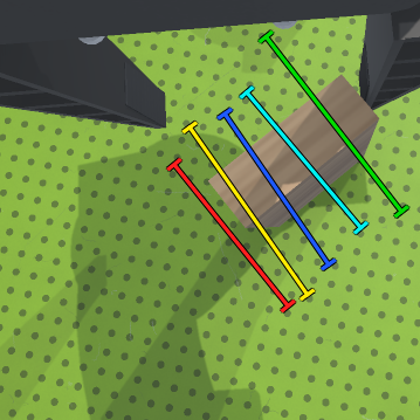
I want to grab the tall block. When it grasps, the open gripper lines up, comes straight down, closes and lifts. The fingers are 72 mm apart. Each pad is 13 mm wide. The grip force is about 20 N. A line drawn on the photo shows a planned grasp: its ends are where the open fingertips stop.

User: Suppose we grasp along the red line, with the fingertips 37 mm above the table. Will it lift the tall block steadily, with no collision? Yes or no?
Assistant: No
